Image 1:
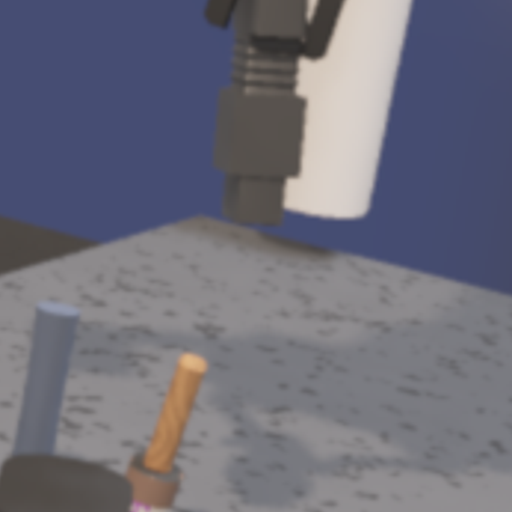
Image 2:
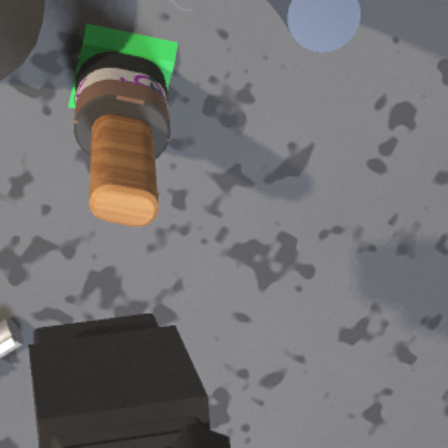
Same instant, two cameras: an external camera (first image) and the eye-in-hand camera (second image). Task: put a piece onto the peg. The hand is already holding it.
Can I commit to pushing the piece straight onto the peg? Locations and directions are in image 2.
No. Swing the piece's tail end 7.1° to the left and 12.7° further from the camera, pivoting on its leading end. Turn it 16.6° clockwise, as seen from its tail end. Shift the piece 5 mm to the right and 1 mm nearer to the camera. Then guide it straight on.

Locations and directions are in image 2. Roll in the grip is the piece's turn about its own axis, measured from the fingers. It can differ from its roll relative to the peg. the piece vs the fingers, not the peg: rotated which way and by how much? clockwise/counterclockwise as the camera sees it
counterclockwise, 27.9°
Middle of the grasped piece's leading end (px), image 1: [251, 221]
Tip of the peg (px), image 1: [193, 360]
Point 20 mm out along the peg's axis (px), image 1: [216, 295]
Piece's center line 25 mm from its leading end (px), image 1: [259, 130]
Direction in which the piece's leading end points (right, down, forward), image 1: [-0.07, 0.99, 0.11]
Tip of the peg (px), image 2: [124, 208]
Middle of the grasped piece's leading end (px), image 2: [97, 360]
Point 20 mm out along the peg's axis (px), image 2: [125, 266]
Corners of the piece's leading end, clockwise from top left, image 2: [32, 327], [154, 311], [161, 393], [40, 410]
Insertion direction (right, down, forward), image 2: [-0.01, -0.38, 0.92]
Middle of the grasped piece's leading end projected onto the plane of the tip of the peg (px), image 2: [99, 215]
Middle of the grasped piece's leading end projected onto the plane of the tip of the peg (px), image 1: [200, 367]
